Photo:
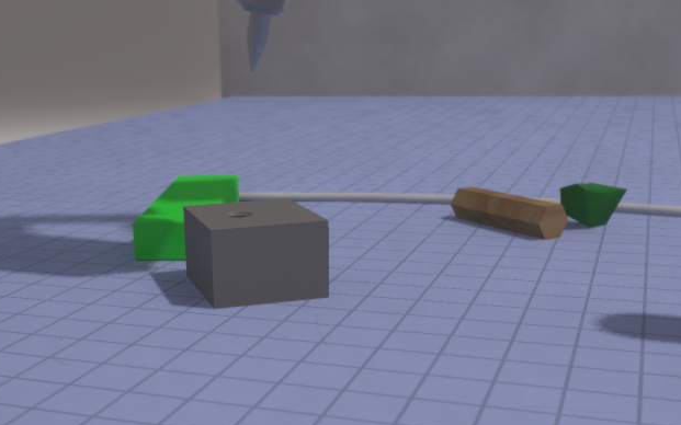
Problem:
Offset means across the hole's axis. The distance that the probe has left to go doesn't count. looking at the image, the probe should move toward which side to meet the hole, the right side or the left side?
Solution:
the left side
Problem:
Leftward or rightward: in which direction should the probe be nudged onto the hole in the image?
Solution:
Leftward
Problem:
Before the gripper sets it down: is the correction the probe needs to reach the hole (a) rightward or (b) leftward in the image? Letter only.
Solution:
b
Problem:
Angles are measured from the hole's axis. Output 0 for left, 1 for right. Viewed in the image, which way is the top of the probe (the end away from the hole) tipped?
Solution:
1
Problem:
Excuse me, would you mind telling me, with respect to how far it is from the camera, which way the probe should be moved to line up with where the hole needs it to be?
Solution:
Nearer the camera
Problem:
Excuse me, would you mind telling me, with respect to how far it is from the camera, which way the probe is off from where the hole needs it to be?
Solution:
Too far from the camera
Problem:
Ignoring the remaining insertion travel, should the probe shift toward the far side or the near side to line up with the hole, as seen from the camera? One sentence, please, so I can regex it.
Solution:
It should shift toward the near side.
